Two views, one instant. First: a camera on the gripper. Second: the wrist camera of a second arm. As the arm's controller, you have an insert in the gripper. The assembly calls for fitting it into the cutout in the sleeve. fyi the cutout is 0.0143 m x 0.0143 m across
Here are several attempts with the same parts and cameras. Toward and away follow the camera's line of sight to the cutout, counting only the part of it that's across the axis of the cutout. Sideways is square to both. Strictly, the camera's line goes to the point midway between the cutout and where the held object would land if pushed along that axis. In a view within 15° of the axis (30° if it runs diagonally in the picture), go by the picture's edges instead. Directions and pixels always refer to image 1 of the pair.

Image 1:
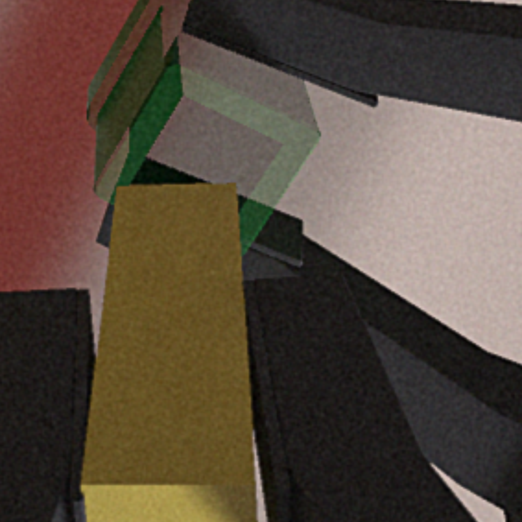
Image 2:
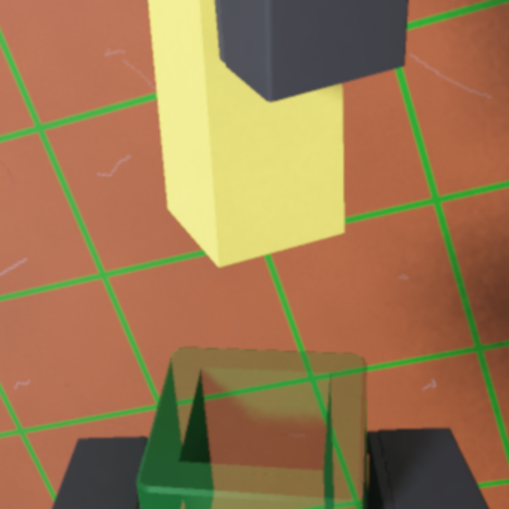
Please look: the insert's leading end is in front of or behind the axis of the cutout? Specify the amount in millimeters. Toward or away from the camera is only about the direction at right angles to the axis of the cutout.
2.9 mm in front
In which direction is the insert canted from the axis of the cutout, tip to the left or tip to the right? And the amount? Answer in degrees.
3° right
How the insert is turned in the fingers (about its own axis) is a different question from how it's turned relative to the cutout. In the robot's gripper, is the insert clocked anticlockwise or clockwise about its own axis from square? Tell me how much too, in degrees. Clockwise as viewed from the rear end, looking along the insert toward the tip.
0°
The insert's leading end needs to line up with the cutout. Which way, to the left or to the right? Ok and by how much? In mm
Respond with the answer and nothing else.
3.9 mm right
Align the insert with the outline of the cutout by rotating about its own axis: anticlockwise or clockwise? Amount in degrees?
32° clockwise
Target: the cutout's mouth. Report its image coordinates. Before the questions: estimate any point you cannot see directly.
[205, 164]
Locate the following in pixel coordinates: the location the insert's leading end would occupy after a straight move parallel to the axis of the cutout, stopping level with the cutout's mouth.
[172, 146]

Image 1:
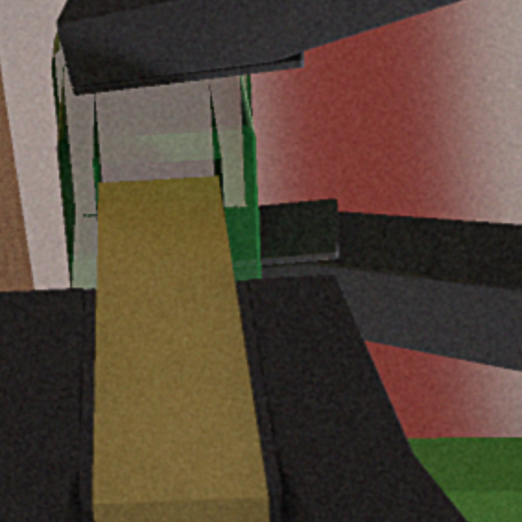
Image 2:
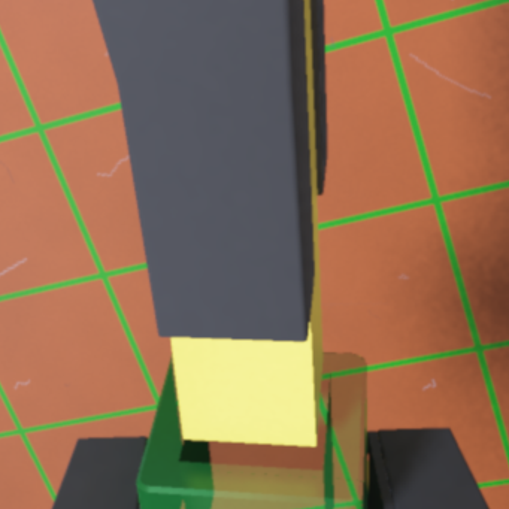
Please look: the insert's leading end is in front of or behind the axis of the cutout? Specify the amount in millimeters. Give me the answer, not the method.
0.0 mm
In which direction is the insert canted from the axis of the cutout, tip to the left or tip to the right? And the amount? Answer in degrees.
0°
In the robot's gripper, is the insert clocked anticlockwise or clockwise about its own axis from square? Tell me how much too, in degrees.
0°
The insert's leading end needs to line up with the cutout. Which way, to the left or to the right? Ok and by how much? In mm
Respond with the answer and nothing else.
0.0 mm
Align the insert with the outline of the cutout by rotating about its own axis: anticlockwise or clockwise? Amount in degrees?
0°
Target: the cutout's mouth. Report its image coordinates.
[160, 218]
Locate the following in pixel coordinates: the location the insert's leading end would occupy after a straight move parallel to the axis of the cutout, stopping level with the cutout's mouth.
[160, 218]

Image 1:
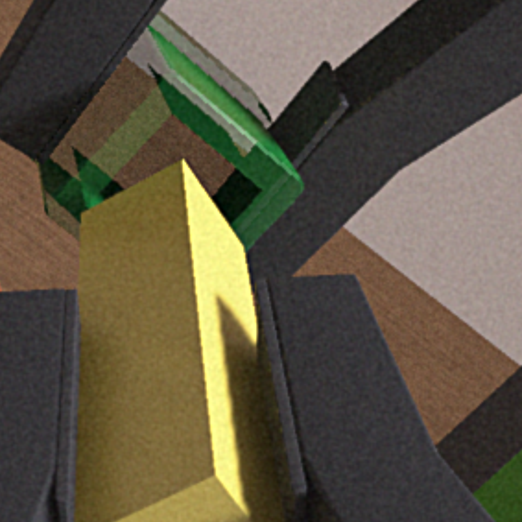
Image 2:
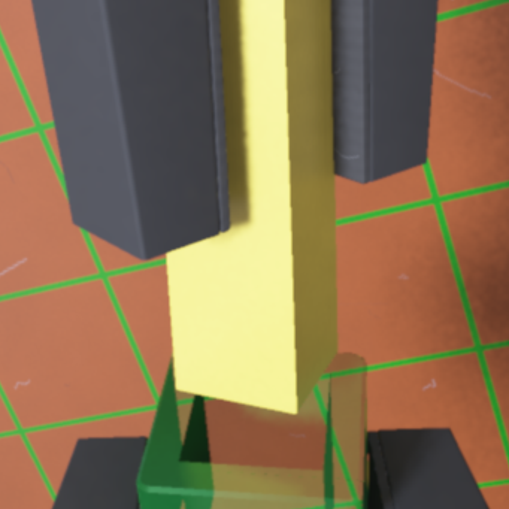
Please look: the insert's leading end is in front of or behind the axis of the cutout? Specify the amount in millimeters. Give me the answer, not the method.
1.3 mm behind
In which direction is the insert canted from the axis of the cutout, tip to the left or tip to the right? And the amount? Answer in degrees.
9° right
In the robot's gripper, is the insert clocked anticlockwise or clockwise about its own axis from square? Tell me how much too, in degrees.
28° anticlockwise
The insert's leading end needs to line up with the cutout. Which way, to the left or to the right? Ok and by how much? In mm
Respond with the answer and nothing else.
2.7 mm right
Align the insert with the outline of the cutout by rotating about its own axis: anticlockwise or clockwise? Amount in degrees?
15° anticlockwise
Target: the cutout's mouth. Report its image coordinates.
[175, 198]
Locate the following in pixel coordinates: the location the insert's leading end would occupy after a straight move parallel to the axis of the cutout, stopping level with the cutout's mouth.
[157, 216]

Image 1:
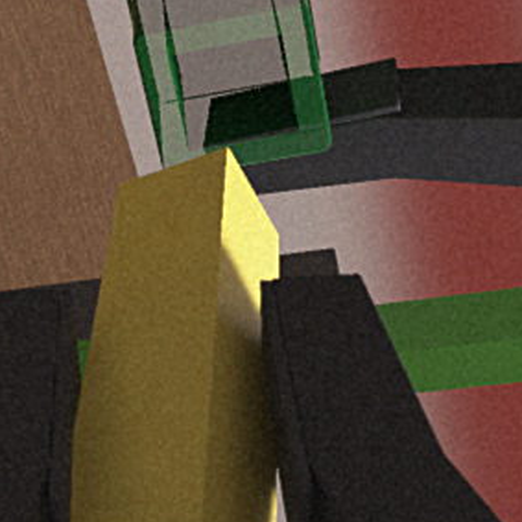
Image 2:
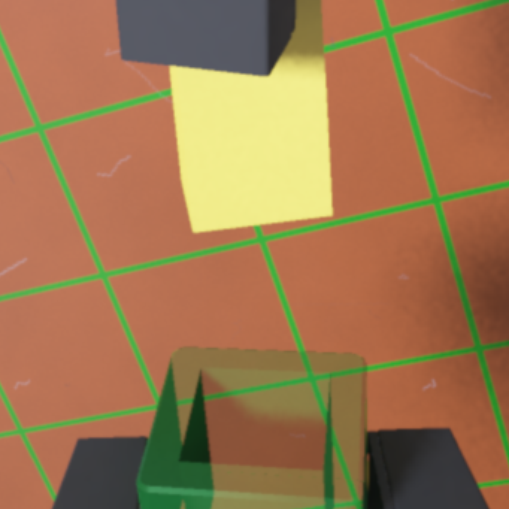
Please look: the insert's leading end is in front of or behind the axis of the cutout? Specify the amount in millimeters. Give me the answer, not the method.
0.1 mm behind
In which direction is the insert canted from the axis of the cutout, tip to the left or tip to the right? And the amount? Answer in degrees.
7° right
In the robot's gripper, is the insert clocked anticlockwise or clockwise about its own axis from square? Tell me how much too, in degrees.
24° anticlockwise
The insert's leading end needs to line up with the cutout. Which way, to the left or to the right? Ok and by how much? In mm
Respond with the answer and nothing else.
5.8 mm right
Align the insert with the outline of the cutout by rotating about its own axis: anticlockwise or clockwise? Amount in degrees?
15° clockwise
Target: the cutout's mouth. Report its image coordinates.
[234, 94]
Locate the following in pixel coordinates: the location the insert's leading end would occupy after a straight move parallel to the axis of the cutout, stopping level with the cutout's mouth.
[188, 100]

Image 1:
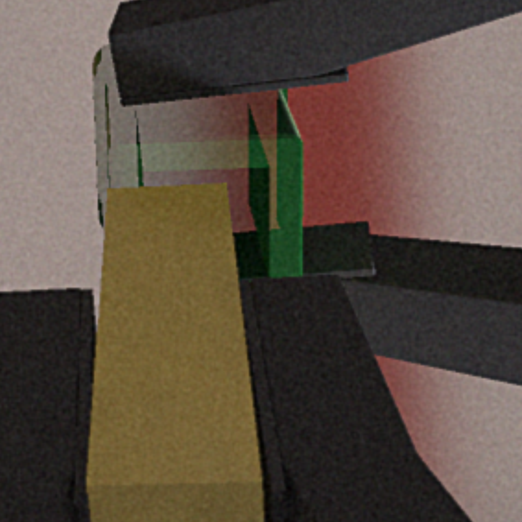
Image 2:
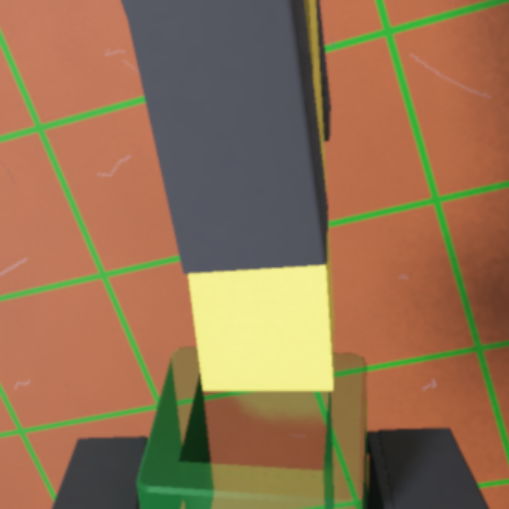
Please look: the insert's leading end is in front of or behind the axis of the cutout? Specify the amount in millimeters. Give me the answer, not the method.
1.9 mm in front
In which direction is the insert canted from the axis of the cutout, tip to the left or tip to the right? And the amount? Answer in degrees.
3° right
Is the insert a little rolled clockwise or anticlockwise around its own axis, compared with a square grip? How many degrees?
0°
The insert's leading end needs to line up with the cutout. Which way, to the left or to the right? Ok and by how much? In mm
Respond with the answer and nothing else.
4.3 mm right
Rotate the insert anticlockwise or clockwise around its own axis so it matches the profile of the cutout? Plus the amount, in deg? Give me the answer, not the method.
2° clockwise
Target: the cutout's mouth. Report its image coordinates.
[207, 226]
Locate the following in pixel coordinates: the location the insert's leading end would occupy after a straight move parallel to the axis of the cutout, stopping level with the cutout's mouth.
[167, 217]

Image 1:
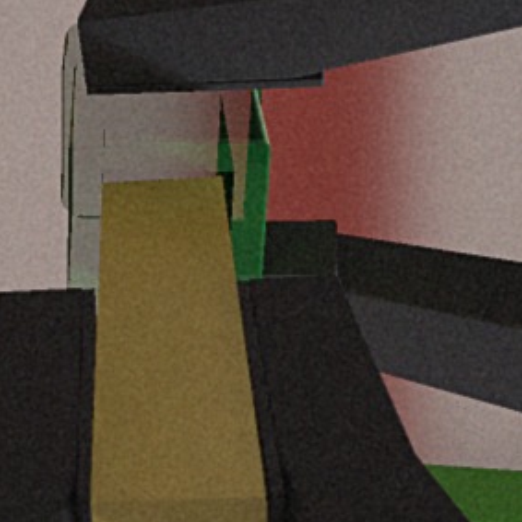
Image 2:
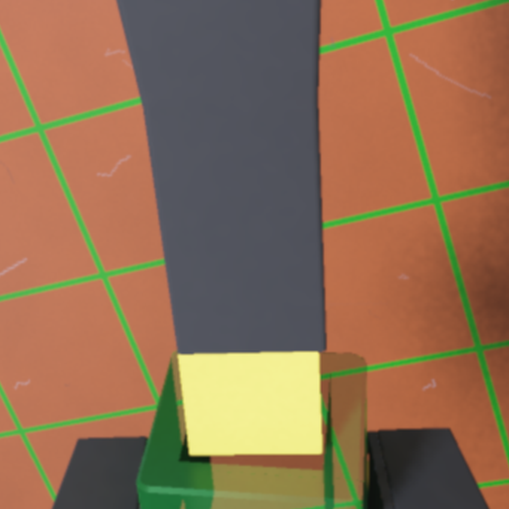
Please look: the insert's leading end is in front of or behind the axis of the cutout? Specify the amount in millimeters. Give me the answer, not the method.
0.1 mm behind
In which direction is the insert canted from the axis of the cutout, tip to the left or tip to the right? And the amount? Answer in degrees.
1° right
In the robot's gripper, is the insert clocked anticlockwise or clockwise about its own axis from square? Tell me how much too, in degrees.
0°
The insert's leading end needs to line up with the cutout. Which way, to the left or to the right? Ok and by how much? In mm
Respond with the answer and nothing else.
0.2 mm right
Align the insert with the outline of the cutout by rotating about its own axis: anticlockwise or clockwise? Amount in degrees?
5° clockwise
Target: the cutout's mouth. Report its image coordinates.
[166, 226]
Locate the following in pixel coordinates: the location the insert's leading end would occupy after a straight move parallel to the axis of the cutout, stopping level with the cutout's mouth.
[164, 227]
